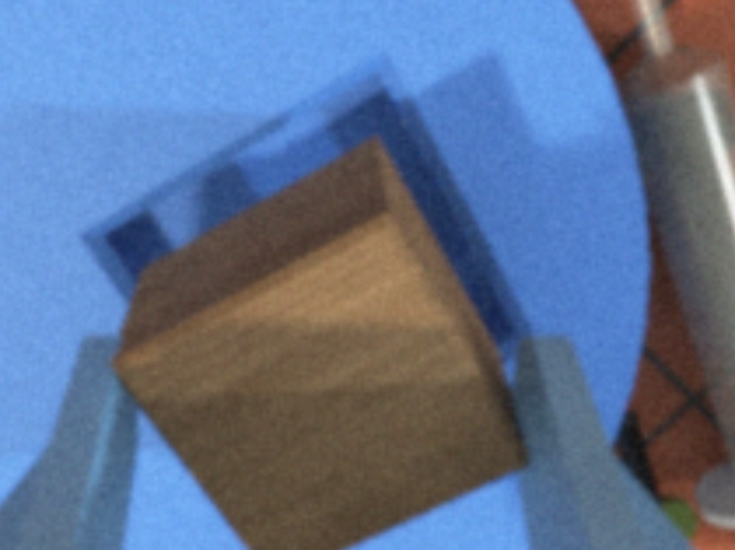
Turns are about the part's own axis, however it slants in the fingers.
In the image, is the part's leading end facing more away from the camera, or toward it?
away

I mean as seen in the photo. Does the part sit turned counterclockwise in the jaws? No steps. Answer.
yes

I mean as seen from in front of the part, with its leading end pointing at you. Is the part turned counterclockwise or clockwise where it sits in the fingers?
clockwise
